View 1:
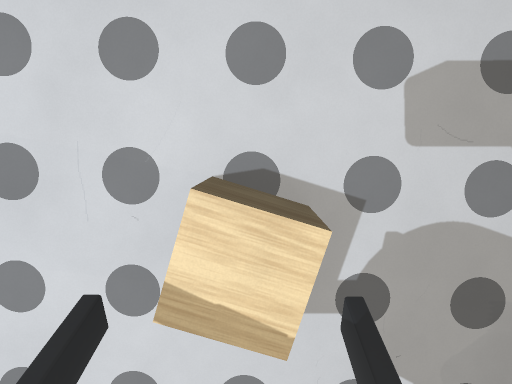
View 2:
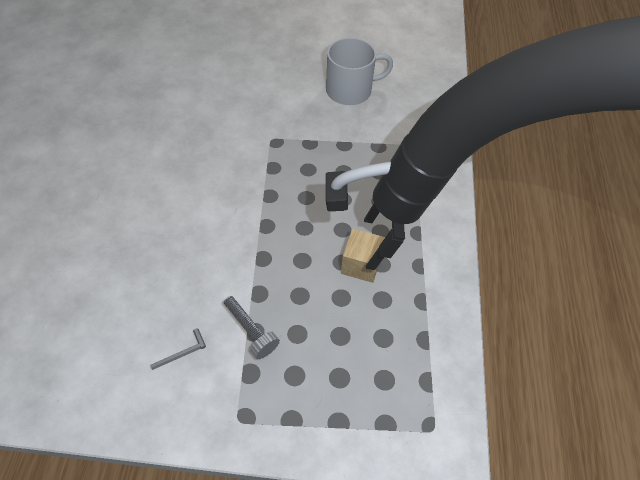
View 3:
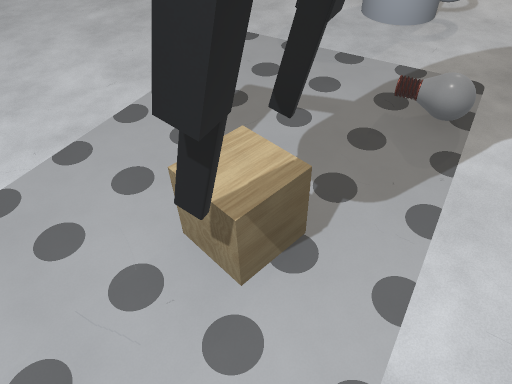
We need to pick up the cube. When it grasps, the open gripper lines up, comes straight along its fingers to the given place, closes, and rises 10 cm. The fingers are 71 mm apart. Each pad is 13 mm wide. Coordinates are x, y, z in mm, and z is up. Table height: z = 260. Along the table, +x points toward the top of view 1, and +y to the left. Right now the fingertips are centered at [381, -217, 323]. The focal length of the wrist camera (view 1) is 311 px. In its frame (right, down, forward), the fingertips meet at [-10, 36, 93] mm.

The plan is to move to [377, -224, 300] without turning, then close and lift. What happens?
It's held firmly, and lifts cleanly.

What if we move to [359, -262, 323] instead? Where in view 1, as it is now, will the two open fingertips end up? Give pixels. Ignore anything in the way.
[254, 378] and [485, 380]

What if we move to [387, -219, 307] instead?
[131, 271] and [334, 273]

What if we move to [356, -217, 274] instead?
[159, 308] and [312, 309]

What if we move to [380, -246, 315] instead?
[205, 300] and [424, 302]

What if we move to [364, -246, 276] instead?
[221, 292] and [377, 294]

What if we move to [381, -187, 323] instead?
[5, 311] and [241, 313]

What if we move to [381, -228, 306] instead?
[159, 287] and [360, 289]
